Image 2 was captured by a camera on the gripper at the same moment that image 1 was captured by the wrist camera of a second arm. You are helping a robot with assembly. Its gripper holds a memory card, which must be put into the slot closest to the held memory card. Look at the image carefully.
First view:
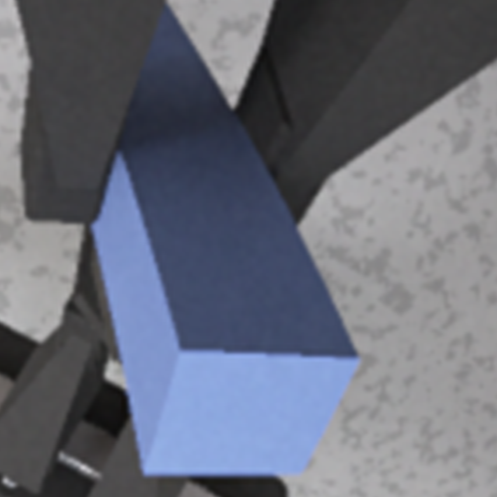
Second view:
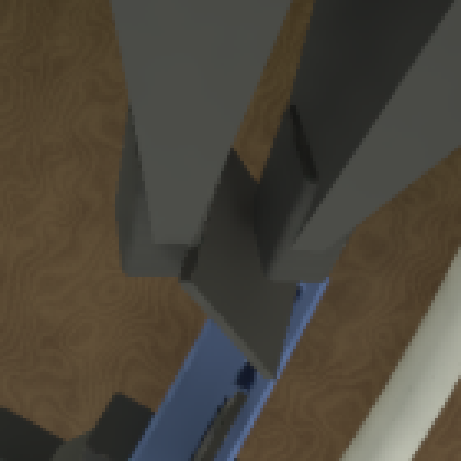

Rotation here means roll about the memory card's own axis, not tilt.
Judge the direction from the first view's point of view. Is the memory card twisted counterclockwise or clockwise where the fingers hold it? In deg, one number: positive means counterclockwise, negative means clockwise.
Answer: 24
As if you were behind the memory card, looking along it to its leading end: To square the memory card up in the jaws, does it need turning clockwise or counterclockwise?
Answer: counterclockwise
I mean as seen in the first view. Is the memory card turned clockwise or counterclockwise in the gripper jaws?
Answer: counterclockwise
